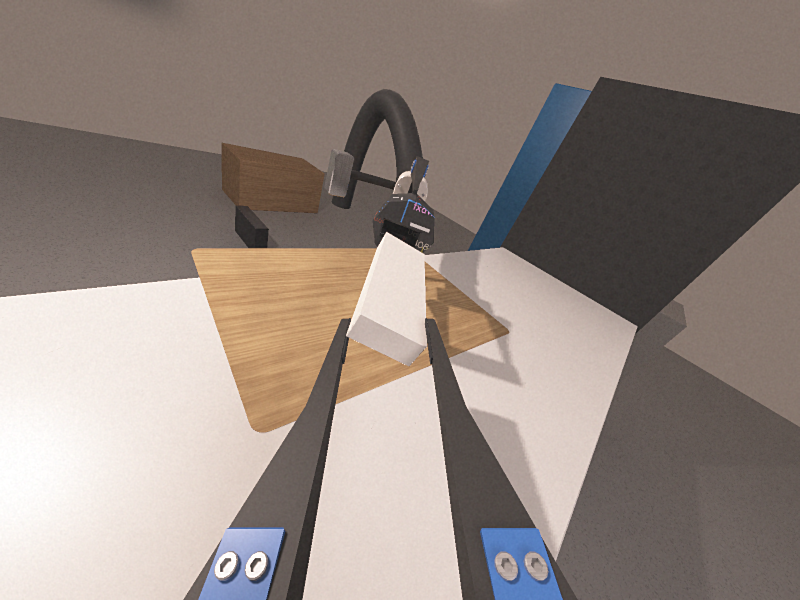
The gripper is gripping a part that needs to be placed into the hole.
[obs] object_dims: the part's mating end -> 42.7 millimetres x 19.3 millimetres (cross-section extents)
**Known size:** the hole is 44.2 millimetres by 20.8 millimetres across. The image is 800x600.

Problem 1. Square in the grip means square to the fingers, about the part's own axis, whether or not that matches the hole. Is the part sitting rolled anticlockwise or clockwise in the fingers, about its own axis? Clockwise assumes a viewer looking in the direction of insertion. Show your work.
Across its tip, its midline runs from [382, 240] to [418, 261]
Square in the fingers, that would run from [379, 250] to [421, 251]
So it's rolled about 30° clockwise
Answer: Clockwise

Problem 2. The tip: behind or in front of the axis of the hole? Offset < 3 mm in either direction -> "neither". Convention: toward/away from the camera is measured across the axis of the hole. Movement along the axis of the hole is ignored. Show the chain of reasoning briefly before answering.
Tip at [400, 251], hole at [399, 234]
Gap along the axis ≈ 59.9 mm
Pushed straight in, it lands at [404, 231]
Its miss has a component of 4.2 px toward the viewer
Scale that way ≈ 0.83 px/mm
Offset = 4.2 / 0.83 = 5.1 mm
Answer: In front

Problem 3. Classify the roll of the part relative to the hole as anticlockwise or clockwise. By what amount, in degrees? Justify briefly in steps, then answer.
Across its tip, its midline runs from [382, 240] to [418, 261]
Matched to the hole, that would run from [380, 243] to [420, 258]
So it's rolled about 11° clockwise
Answer: Clockwise, 11°

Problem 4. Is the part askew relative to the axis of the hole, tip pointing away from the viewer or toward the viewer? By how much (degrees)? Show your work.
Tip at [400, 251]
50 mm back along its center line: [397, 273]
If it were straight, that would be at [396, 273]
The difference has a component of 0.2 px toward the viewer
At about 1.07 px/mm, that's 0.2 / 1.07 = 0.2 mm
Its rear end leans asin(0.2 / 50) = 0° that way
Answer: 0°

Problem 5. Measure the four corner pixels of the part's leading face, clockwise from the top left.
[386, 232], [423, 254], [413, 268], [377, 248]

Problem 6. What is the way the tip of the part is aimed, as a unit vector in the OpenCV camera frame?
[0.08, -0.54, 0.84]

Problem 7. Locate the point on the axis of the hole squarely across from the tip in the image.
[395, 254]
